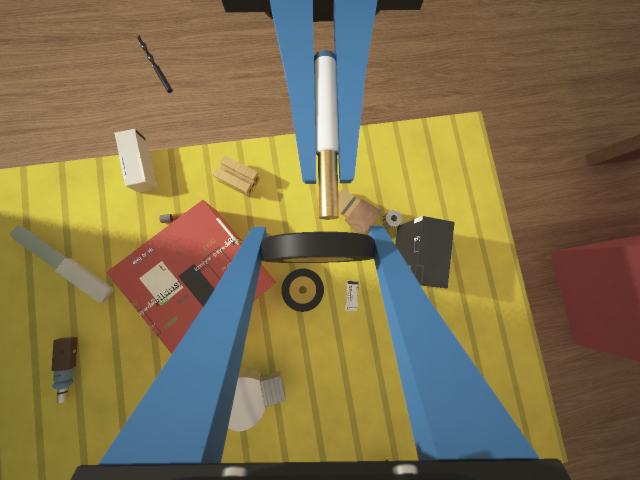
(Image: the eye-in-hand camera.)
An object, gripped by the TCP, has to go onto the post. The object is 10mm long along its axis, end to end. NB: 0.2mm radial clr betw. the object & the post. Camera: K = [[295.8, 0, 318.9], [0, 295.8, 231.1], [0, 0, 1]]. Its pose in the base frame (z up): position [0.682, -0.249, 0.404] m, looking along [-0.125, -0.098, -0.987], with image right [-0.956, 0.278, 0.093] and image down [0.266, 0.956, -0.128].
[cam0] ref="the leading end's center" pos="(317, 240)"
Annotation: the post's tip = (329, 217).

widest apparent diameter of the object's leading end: 112 px
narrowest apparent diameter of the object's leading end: 15 px
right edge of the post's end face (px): (339, 217)
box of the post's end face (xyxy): [319, 215, 339, 219]
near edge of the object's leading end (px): (316, 231)
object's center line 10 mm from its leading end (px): (318, 259)
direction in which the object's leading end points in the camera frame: [-0.02, -0.99, 0.16]
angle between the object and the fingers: 45 deg
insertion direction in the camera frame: [-0.02, -0.99, 0.16]
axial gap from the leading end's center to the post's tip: 0.97 cm
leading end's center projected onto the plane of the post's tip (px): (317, 221)

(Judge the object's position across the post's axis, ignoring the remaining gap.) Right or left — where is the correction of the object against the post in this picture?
Right

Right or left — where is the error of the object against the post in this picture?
Left

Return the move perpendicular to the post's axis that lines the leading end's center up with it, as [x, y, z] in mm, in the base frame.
[-4.9, 1.0, 8.4]

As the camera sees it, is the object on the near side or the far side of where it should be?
the far side

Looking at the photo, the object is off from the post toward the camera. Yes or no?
No

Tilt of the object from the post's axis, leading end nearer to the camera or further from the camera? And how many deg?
0 deg

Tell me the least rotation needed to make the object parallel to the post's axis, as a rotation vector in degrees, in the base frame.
[0, 0, 0]

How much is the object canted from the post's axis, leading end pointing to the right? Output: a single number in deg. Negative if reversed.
0

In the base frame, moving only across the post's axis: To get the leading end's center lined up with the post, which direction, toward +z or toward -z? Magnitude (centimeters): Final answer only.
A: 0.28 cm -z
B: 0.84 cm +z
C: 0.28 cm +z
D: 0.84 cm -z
B

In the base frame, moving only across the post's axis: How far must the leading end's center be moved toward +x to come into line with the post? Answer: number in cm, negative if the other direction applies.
-0.49
